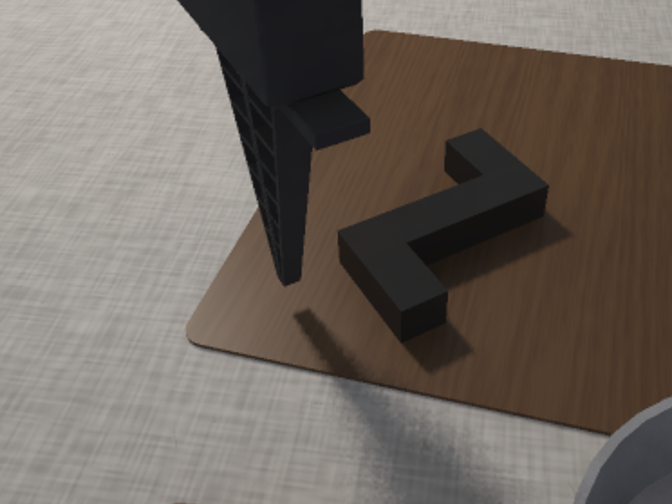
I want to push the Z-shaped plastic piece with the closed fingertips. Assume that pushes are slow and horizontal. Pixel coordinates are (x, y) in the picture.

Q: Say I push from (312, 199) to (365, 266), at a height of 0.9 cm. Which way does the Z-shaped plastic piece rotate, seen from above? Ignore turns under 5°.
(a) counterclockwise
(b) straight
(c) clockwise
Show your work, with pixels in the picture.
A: In the picture, it goes mostly down.
The center of mass is at (445, 223).
The push's line passes left of the center of mass.
Pushing down, left of the center of mass, turns it counterclockwise.
Answer: a
